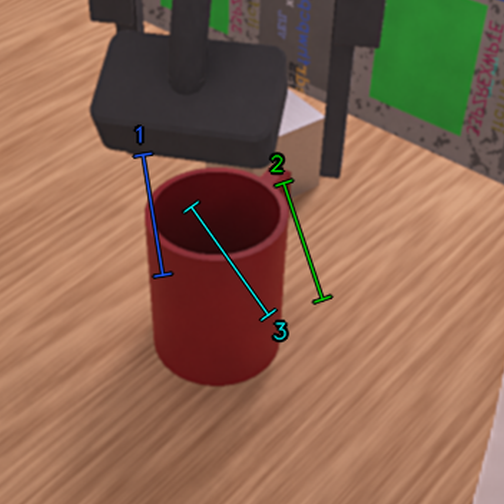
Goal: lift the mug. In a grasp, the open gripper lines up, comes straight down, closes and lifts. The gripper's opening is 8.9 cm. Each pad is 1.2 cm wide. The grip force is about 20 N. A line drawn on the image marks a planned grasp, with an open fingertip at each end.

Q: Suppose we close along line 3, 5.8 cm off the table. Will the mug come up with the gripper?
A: Yes
